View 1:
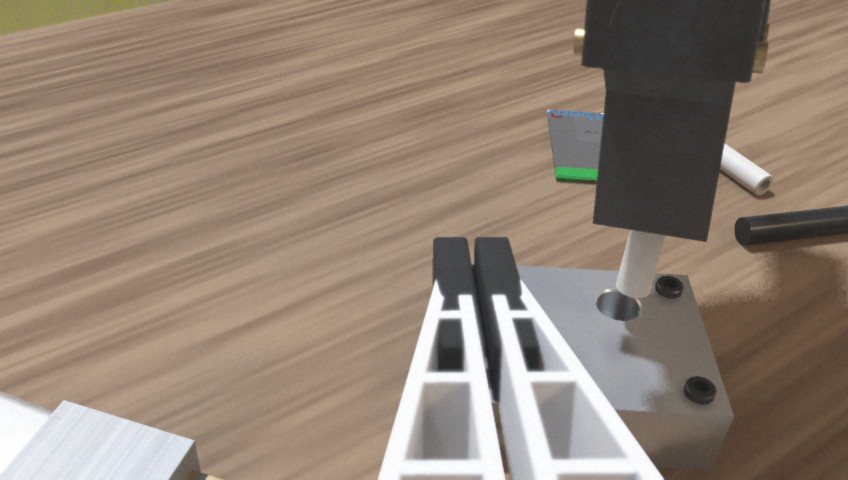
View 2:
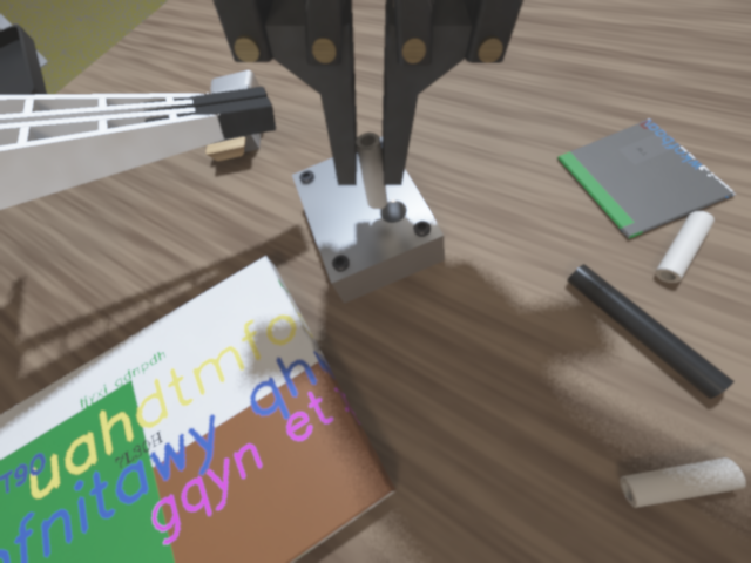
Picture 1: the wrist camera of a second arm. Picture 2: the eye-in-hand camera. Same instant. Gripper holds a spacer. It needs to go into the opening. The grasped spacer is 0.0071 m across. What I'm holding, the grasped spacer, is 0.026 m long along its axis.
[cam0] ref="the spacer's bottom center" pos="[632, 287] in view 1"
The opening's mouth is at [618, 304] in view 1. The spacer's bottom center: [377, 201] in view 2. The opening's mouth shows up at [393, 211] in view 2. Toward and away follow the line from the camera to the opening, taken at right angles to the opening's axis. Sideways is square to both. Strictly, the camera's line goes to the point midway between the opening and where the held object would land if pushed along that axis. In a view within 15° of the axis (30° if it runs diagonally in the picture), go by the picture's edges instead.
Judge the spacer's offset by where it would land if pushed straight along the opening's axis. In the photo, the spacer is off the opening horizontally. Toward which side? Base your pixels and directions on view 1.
The right side
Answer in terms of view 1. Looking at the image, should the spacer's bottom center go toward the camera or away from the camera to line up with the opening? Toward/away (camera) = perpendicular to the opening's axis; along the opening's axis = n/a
Away
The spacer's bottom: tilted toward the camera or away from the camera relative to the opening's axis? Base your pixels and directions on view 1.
Toward
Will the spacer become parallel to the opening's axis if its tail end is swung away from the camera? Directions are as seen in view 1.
No
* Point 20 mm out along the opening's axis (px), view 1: [637, 233]
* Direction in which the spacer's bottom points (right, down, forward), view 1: [-0.07, 0.82, 0.56]
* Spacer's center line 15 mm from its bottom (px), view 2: [372, 169]
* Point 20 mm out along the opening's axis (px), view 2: [384, 172]
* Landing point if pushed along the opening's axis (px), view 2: [381, 217]
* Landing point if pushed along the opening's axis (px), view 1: [624, 319]
